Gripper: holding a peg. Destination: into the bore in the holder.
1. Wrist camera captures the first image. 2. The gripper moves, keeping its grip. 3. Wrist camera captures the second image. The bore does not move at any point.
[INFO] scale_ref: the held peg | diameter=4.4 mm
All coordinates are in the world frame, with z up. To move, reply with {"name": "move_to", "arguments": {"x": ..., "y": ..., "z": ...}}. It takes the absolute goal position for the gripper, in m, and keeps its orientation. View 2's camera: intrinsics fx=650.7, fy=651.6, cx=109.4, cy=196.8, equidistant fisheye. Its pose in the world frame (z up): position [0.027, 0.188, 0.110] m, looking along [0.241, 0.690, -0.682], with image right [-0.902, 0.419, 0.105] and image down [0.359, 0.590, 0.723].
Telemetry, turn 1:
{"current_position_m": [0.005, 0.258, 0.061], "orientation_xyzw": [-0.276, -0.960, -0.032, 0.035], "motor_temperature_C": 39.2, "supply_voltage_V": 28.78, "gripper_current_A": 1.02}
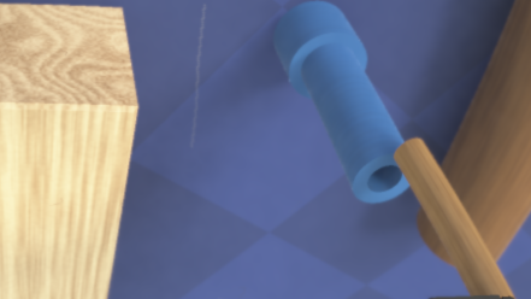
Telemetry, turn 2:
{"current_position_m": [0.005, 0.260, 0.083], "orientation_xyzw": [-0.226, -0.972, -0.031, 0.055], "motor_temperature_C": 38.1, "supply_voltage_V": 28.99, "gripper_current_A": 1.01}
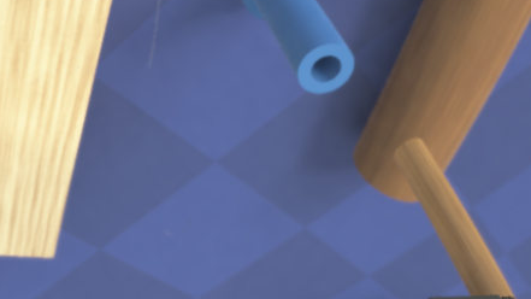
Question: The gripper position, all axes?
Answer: [0.005, 0.260, 0.083]
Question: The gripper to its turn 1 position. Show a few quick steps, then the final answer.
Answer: Now at [0.005, 0.260, 0.083]
Move by [0.000, -0.002, -0.022]
x: 0.005 + 0.000 = 0.005
y: 0.260 - 0.002 = 0.258
z: 0.083 - 0.022 = 0.061
=> {"name": "move_to", "arguments": {"x": 0.005, "y": 0.258, "z": 0.061}}
